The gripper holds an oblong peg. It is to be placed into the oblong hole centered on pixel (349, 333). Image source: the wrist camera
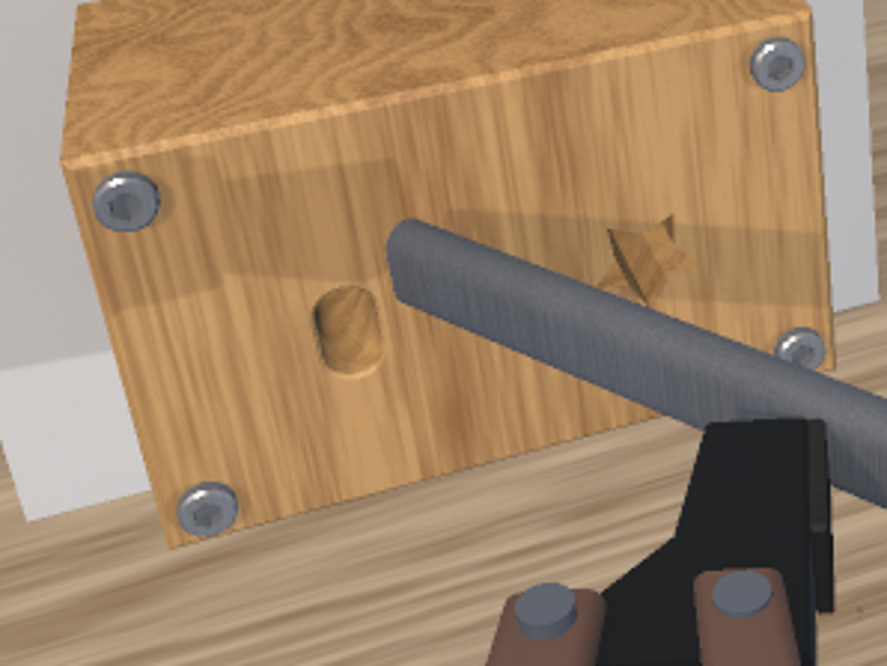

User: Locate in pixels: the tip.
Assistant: (409, 261)
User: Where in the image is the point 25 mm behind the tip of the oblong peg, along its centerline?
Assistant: (571, 326)
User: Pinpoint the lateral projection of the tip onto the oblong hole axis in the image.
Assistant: (354, 360)
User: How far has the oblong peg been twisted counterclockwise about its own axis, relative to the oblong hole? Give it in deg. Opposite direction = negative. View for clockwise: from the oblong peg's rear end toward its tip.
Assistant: 0
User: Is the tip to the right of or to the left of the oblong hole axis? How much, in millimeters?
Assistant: Right, 8.3 mm
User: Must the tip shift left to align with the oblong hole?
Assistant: Yes
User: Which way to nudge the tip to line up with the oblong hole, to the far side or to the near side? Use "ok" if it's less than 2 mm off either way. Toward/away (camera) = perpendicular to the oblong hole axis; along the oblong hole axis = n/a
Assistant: Far side
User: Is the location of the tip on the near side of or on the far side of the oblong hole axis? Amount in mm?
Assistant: Near side, 10.8 mm
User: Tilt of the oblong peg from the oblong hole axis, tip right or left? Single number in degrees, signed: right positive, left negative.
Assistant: -34
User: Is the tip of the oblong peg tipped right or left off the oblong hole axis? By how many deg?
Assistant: Left, 34°
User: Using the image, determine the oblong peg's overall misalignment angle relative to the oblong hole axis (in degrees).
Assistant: 34°
